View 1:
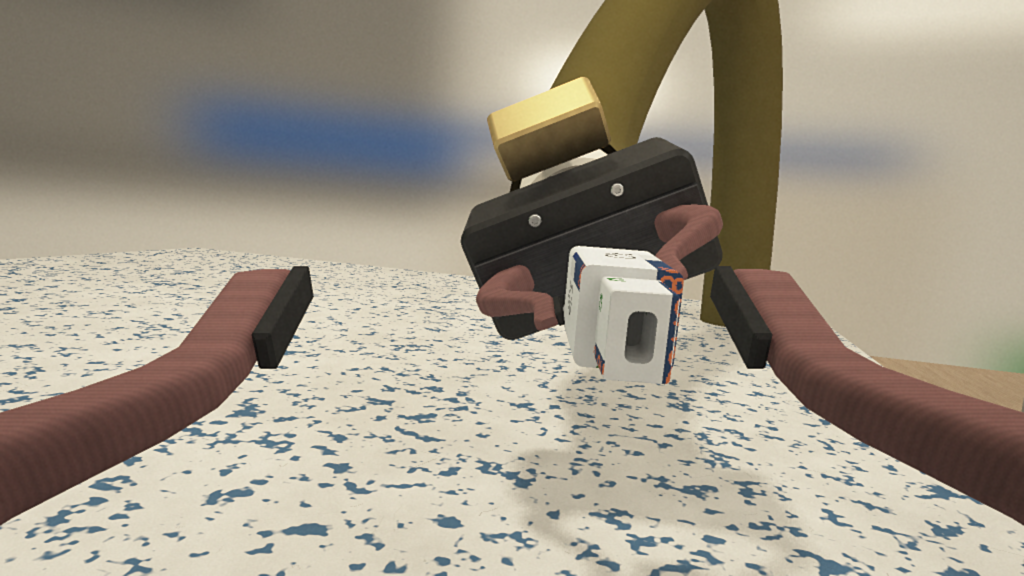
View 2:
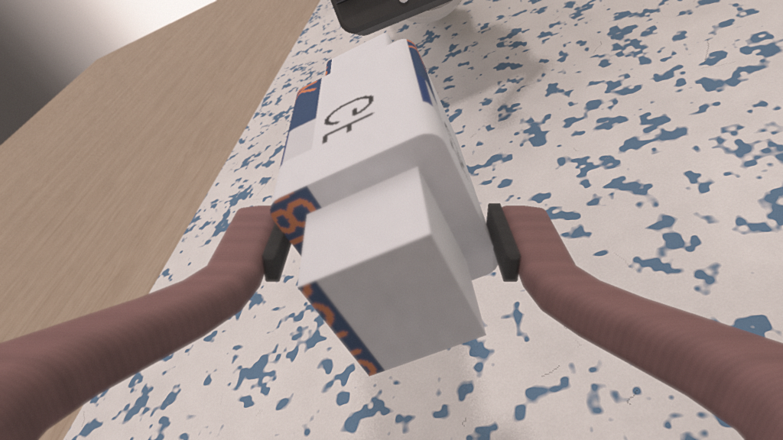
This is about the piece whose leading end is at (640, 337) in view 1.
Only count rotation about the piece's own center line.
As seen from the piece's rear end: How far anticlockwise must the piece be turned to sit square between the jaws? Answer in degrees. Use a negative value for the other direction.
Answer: -25
